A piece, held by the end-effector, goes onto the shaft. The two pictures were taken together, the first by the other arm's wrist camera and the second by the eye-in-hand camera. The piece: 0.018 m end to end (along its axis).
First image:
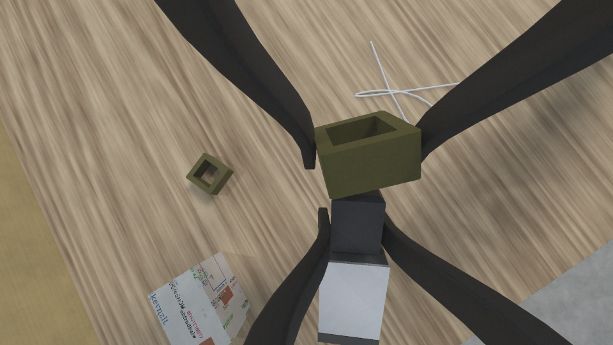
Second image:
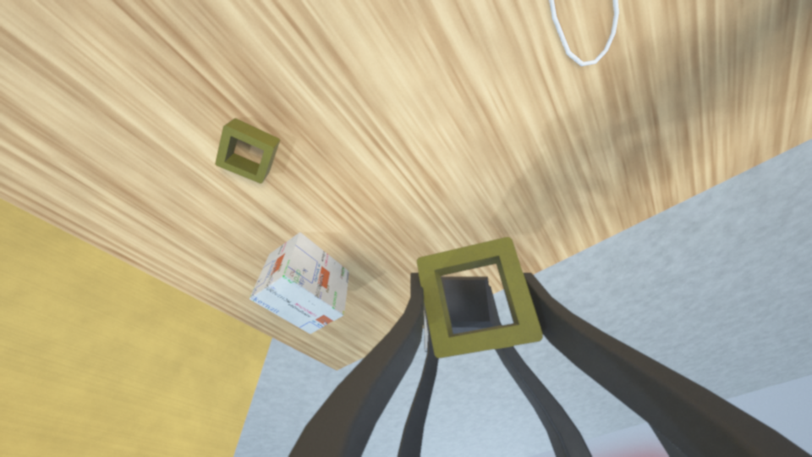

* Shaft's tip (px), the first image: (356, 186)
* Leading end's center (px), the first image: (362, 169)
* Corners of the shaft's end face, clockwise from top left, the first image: (336, 179), (373, 180), (380, 196), (336, 193)
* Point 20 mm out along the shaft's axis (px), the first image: (360, 141)
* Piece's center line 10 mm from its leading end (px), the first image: (359, 147)
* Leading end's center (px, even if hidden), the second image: (475, 298)
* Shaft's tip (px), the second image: (466, 299)
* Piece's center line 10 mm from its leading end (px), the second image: (474, 297)
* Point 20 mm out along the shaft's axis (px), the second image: (476, 286)
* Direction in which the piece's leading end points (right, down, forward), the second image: [0.24, 0.28, 0.93]
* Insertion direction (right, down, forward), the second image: [0.02, 0.46, 0.89]
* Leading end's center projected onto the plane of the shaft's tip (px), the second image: (470, 303)
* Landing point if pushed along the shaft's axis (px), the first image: (360, 188)

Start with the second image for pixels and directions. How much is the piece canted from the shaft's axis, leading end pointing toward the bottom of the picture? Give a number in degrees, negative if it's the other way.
-10

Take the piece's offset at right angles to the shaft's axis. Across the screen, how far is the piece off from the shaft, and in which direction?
1.7 mm to the right

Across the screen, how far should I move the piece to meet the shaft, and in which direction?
1.7 mm to the left

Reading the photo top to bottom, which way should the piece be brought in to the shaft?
Toward the top

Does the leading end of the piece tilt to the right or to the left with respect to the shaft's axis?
Right

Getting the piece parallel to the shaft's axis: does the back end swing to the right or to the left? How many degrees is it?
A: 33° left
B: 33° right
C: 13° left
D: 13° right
D

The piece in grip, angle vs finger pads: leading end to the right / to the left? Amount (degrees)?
Right, 12°

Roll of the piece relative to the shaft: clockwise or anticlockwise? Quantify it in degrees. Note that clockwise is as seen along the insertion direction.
Anticlockwise, 10°

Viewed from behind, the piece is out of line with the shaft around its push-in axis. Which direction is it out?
Counterclockwise

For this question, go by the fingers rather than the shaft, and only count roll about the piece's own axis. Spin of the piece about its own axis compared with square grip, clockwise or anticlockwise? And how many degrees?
Anticlockwise, 11°
